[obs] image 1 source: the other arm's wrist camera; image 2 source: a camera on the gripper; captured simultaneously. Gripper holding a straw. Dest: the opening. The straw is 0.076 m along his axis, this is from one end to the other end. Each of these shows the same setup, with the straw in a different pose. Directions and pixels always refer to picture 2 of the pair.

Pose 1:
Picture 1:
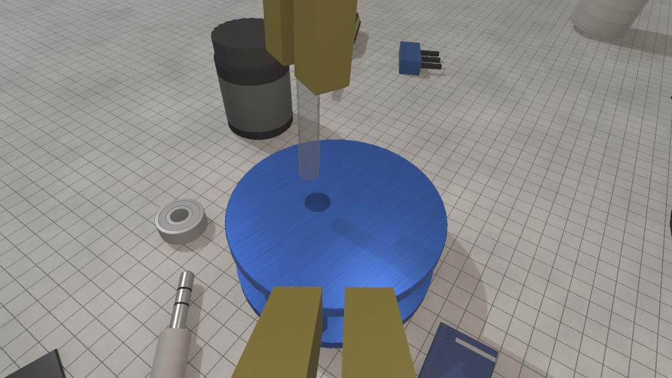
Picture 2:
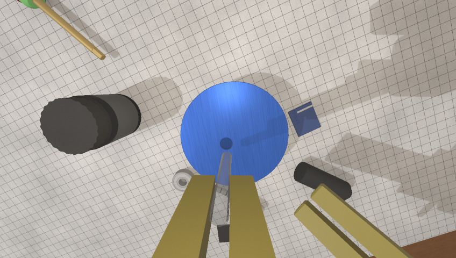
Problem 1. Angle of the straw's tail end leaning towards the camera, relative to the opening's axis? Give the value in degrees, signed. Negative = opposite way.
+2

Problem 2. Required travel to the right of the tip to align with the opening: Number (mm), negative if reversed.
-1.2

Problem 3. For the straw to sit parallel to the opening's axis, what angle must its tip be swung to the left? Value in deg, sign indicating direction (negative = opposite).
+1

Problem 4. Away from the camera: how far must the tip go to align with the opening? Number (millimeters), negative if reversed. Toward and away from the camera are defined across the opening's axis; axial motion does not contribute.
-4.3
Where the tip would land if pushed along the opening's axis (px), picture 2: x=227, y=147

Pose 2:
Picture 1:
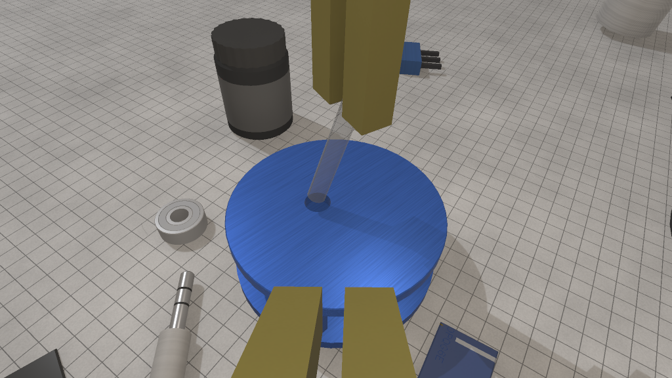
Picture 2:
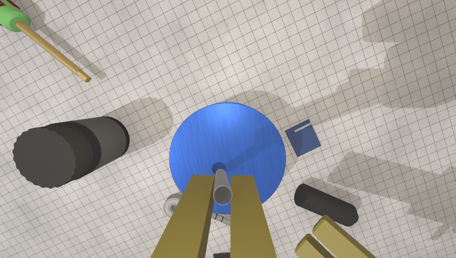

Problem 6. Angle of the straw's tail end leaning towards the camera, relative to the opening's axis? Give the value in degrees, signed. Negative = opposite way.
+18

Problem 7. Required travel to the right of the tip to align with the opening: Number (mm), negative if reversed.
-2.0

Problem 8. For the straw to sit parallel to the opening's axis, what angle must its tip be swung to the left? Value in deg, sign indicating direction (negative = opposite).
-1

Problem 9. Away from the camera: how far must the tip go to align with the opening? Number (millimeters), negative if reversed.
-1.4
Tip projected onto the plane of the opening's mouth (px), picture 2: x=221, y=170

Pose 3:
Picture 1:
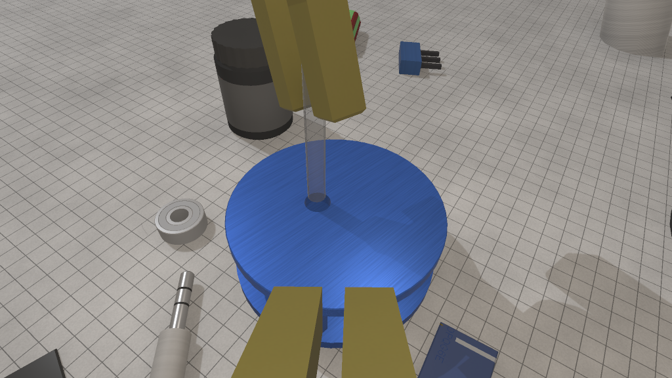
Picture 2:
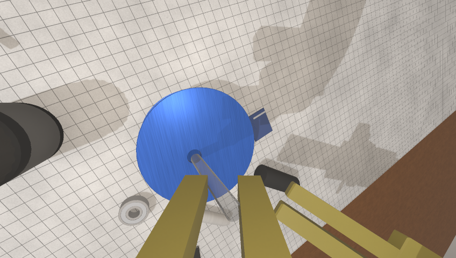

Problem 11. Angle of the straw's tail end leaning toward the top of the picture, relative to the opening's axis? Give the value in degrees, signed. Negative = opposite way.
0

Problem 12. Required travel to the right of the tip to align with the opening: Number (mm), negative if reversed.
0.0

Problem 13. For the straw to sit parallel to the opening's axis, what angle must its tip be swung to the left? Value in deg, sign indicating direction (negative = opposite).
0

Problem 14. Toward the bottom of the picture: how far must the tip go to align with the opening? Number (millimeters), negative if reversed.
-0.4
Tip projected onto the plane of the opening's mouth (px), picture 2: x=194, y=156

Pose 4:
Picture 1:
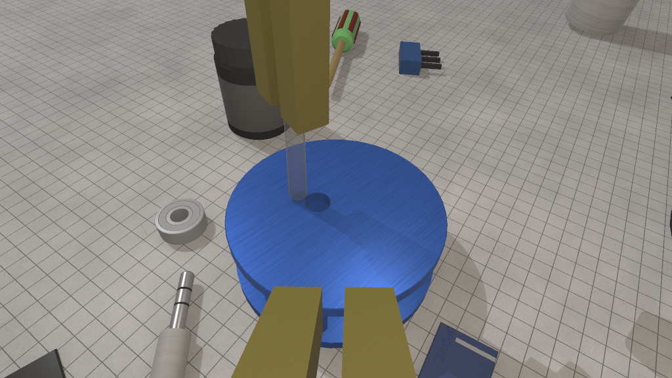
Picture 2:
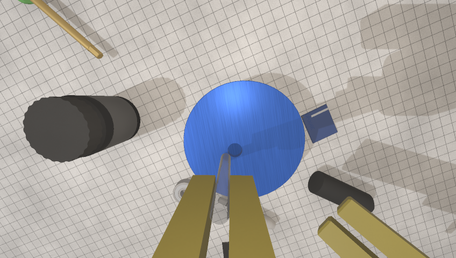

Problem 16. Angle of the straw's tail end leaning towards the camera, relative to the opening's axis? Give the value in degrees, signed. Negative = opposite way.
+1

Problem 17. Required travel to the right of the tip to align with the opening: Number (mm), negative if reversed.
+7.6

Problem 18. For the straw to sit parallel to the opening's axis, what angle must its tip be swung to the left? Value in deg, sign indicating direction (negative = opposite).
0

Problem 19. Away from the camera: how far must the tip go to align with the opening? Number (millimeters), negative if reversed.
-6.1
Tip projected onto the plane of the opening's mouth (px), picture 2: x=225, y=157

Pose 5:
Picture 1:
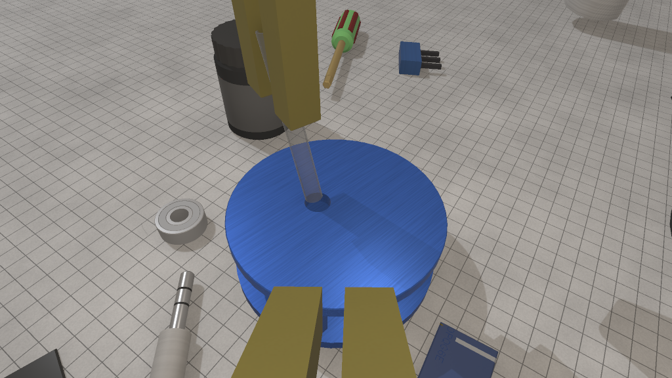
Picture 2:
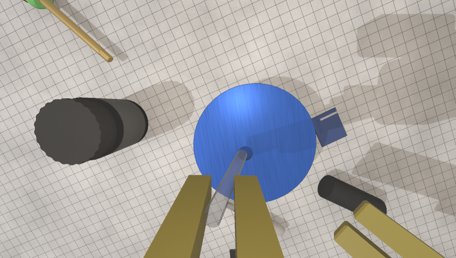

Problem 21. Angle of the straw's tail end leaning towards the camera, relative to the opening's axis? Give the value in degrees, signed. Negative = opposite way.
-2

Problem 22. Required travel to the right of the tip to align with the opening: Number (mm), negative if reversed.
+2.7

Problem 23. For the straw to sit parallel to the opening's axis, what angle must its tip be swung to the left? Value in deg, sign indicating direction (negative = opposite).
+14
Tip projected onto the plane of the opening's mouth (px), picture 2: x=242, y=153
